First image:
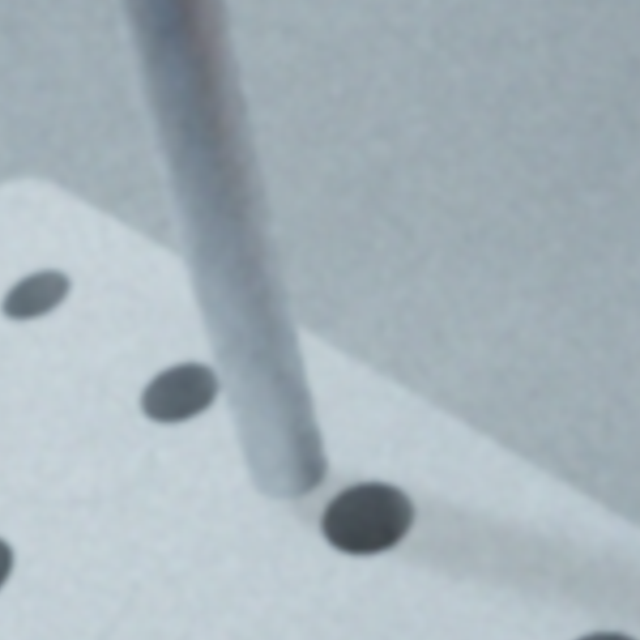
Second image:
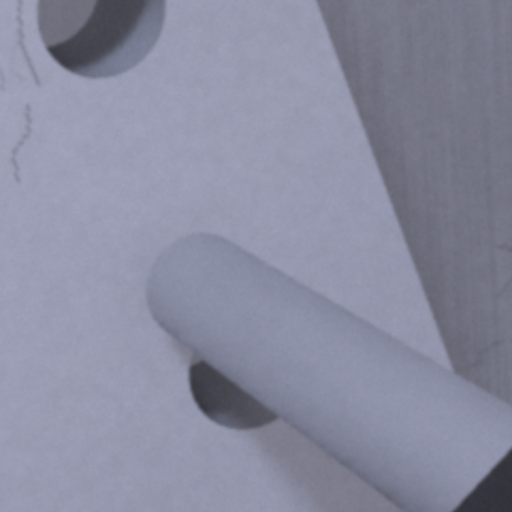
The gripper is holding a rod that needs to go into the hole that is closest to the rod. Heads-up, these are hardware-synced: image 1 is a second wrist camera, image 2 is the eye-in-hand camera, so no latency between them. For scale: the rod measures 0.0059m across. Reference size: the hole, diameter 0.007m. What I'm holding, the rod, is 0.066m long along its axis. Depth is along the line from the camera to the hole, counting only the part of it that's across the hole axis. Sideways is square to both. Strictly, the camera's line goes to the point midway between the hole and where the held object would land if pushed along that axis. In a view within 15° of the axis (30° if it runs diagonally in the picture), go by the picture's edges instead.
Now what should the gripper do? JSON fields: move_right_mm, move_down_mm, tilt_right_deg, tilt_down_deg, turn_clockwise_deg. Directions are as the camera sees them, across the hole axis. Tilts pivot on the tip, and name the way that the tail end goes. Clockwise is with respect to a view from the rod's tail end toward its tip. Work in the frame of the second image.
{"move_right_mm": 3.9, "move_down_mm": 5.4, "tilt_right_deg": -2, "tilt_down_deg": 0, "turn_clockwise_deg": 0}
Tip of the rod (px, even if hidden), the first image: (289, 472)
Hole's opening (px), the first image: (367, 517)
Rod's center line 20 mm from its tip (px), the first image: (233, 263)
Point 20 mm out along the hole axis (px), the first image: (313, 314)
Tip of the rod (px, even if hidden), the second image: (195, 285)
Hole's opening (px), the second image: (248, 370)
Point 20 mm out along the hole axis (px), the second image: (383, 477)
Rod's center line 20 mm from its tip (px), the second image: (338, 380)
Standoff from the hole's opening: 0.17 cm
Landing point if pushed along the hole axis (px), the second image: (186, 278)
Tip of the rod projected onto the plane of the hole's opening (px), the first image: (294, 487)
